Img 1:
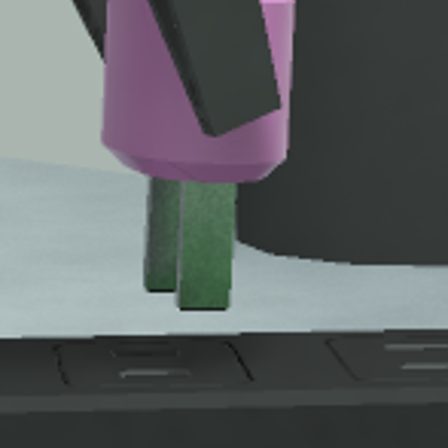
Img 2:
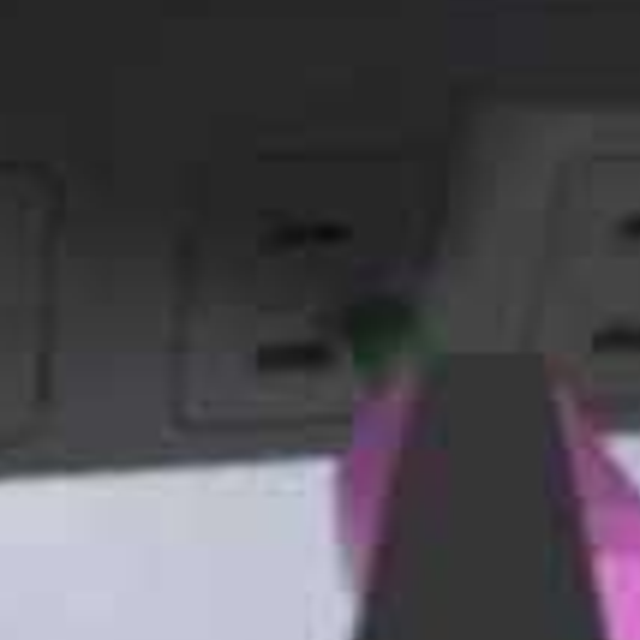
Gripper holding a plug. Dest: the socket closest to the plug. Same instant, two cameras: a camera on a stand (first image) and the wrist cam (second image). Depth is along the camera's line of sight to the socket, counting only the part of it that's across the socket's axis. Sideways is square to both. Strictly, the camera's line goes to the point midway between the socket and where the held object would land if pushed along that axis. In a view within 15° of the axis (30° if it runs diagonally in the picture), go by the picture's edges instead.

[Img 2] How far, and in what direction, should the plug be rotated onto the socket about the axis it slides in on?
13 degrees clockwise

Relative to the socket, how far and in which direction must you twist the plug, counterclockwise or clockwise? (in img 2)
Twist it 13° clockwise.

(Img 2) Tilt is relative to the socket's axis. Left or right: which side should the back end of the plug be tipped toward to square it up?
Left

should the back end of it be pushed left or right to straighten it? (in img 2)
left

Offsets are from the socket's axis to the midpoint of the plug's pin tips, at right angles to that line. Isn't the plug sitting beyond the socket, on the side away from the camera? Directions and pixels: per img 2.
Yes

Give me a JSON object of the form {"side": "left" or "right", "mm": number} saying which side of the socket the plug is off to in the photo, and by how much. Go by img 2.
{"side": "right", "mm": 2}

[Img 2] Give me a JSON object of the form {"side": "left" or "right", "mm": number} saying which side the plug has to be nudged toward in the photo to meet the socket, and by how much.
{"side": "left", "mm": 2}
